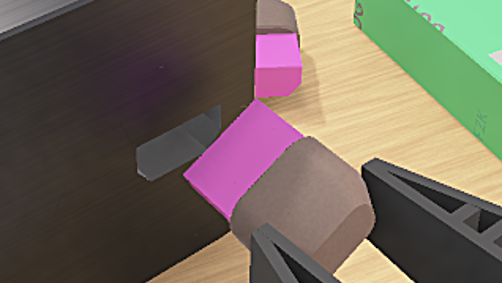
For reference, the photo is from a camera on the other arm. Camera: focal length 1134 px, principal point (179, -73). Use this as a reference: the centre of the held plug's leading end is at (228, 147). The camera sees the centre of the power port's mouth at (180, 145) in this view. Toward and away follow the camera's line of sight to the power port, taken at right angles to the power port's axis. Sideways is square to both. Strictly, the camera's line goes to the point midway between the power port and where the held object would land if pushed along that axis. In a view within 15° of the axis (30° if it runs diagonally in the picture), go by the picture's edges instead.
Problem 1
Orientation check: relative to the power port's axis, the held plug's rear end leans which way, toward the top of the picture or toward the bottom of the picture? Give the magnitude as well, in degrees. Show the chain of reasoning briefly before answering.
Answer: Tip at (228, 147)
30 mm back along its center line: (329, 234)
If it were straight, that would be at (329, 234)
The difference has a component of 0.0 px toward the bottom of the picture
At about 5.37 px/mm, that's 0.0 / 5.37 = 0.0 mm
Its rear end leans asin(0.0 / 30) = 0° that way
So: 0 degrees
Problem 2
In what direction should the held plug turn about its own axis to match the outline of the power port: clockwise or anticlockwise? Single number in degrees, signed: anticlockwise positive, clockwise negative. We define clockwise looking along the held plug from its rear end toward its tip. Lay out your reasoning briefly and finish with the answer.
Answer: Across its tip, its midline runs from (191, 186) to (264, 110)
Matched to the power port, that would run from (186, 170) to (267, 126)
So it's rolled about 28° anticlockwise
So: -28
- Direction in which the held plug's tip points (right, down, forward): [-0.61, -0.41, 0.68]
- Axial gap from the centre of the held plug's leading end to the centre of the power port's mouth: 9.2 mm
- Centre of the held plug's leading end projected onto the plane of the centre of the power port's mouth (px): (200, 124)
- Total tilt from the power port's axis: 0 degrees
